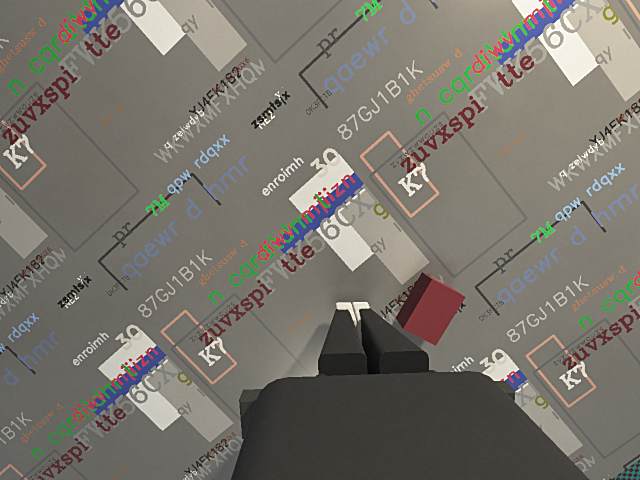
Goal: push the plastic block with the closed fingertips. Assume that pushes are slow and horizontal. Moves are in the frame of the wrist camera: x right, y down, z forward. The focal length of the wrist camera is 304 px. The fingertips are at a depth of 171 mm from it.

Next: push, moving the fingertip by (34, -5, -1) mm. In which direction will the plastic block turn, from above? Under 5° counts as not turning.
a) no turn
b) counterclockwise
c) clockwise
b

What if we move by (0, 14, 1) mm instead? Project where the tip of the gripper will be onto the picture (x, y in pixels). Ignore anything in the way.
(351, 344)
